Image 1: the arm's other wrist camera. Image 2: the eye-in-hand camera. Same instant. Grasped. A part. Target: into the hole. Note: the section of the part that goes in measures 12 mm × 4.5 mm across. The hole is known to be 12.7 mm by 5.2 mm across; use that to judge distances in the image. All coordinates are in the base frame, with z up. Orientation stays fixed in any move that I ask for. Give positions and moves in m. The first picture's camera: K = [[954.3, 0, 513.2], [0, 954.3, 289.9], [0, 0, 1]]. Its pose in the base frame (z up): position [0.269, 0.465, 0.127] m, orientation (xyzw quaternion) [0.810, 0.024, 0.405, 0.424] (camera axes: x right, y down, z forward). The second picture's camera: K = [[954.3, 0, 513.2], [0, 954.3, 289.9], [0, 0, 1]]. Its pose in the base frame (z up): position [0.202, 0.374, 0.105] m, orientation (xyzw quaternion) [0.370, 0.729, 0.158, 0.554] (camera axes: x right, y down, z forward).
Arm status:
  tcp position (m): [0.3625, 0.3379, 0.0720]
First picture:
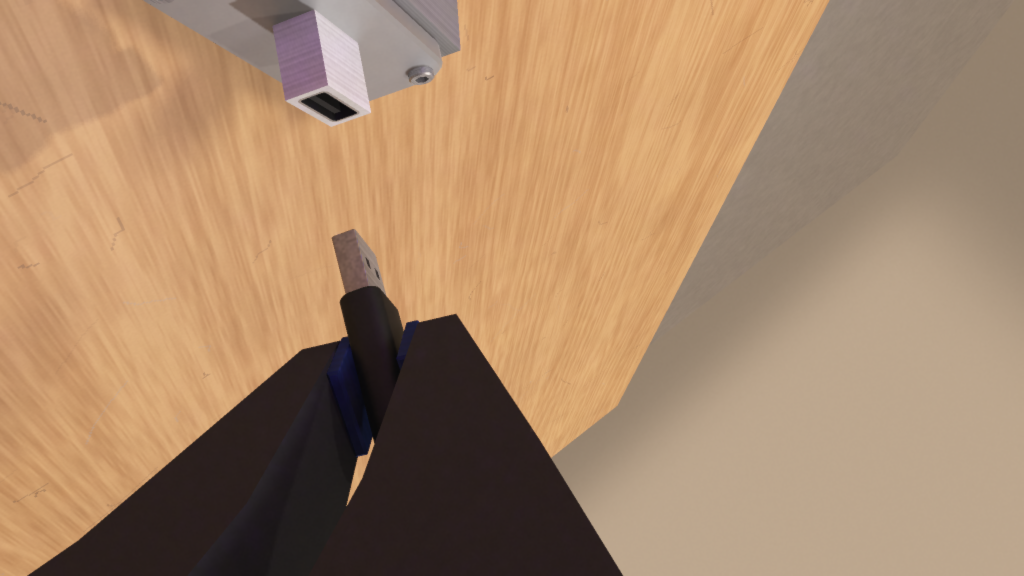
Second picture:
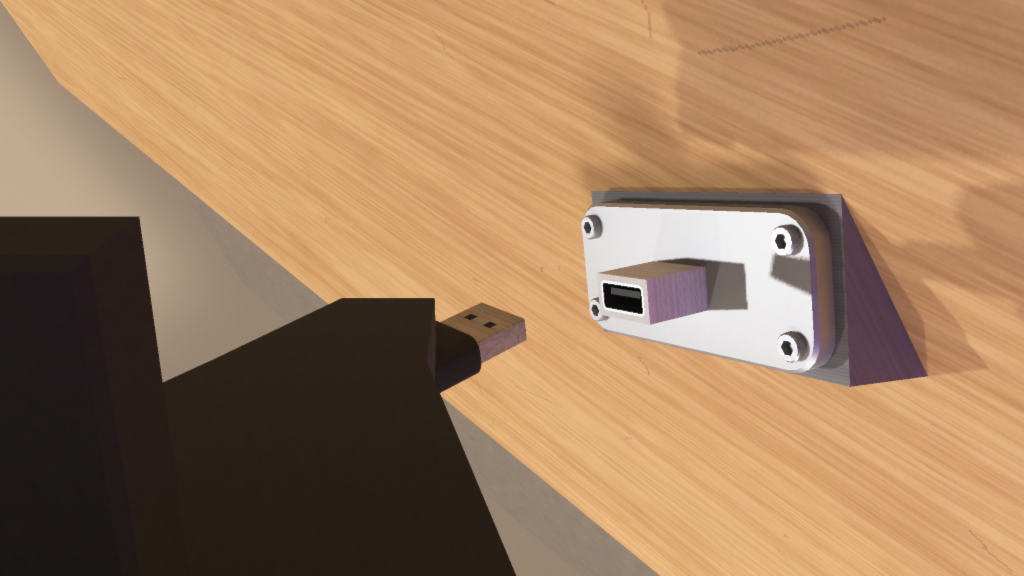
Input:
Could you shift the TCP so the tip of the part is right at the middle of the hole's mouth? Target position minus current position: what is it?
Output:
[0.0073, 0.0117, -0.0229]
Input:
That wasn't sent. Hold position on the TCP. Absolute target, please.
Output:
[0.3625, 0.3379, 0.0720]
